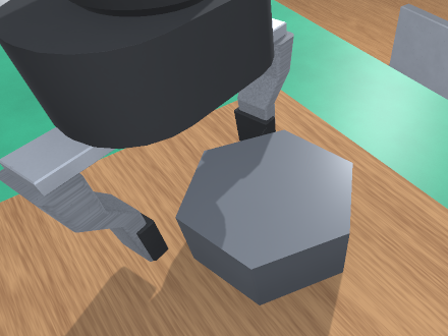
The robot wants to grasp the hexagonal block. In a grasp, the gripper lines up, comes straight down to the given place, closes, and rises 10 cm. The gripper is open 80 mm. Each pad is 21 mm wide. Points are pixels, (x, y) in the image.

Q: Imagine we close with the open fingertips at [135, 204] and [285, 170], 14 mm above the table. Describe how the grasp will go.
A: A finger hits the hexagonal block on the way in.
